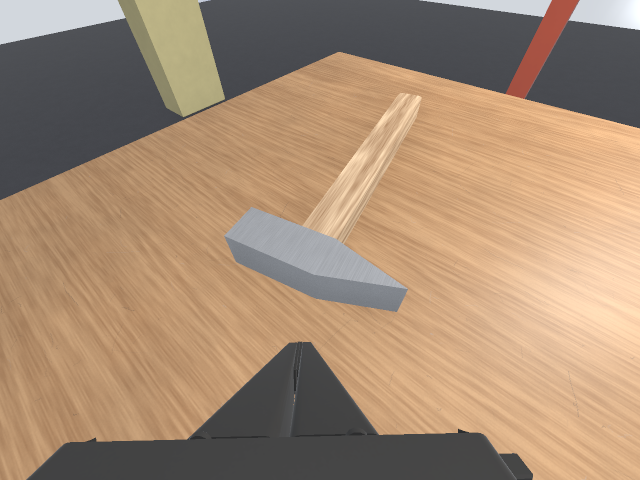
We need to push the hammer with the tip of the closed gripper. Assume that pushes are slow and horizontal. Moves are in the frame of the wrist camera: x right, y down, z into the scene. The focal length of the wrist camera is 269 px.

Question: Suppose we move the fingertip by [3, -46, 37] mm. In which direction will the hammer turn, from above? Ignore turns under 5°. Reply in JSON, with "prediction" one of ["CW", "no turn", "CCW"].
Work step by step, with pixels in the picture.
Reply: The push goes from [300, 352] to [309, 248].
In the picture, it goes mostly up.
The center of mass is at [312, 241]. Projected to the push's height, it's at [311, 232].
The push's line passes through the center of mass.
Pushing up, through the center of mass, slides it with almost no turn.
Answer: {"prediction": "no turn"}

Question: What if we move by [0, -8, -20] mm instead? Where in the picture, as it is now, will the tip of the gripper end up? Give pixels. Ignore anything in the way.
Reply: [296, 352]

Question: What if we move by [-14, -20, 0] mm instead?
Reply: [270, 307]

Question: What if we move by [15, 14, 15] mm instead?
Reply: [331, 367]
